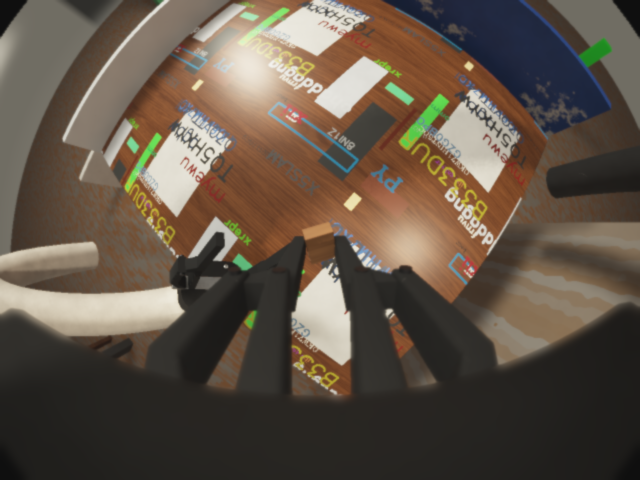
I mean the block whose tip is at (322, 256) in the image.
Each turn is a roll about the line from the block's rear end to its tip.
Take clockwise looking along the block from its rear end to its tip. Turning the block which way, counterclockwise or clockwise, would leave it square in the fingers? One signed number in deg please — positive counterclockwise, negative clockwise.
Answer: -16
